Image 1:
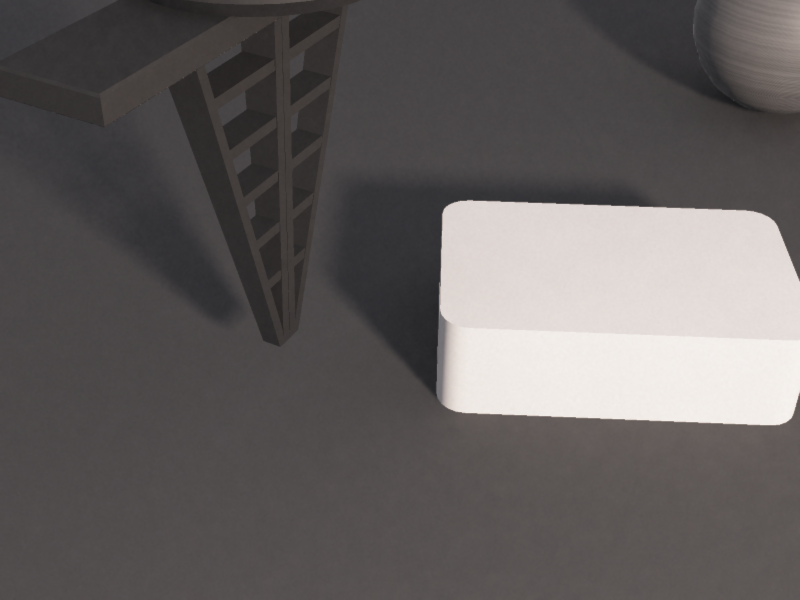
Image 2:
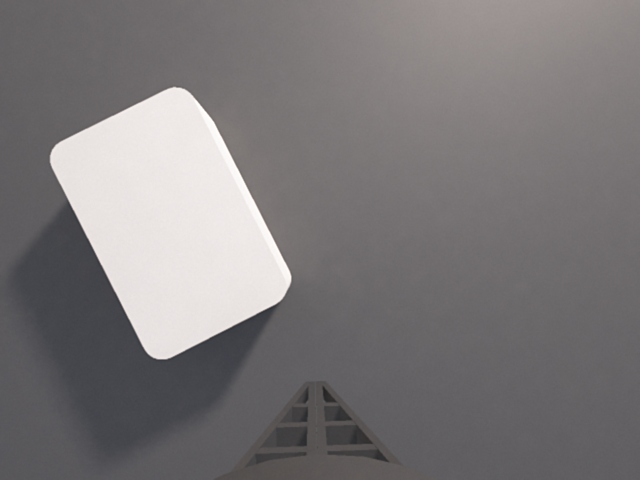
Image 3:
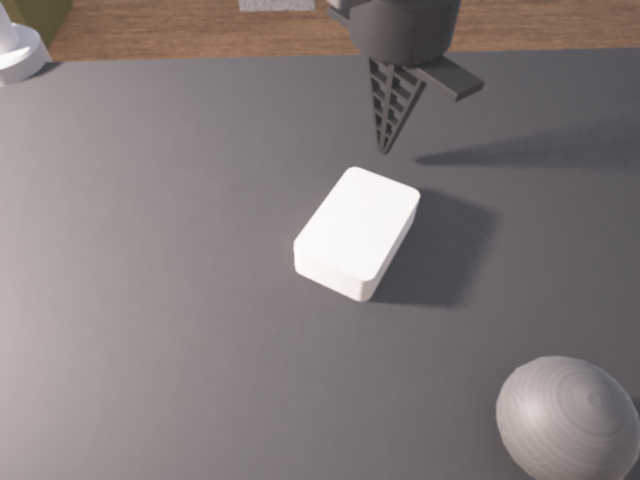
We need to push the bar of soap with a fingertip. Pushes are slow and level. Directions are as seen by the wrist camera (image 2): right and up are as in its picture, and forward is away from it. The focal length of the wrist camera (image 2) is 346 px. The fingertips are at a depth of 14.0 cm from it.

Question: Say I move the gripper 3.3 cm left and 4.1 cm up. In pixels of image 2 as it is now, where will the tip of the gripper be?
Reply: [233, 285]

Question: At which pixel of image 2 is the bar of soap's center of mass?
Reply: [182, 224]

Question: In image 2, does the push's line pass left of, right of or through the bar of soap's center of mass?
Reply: Through it

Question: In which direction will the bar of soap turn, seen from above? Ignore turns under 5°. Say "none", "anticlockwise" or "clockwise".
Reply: none
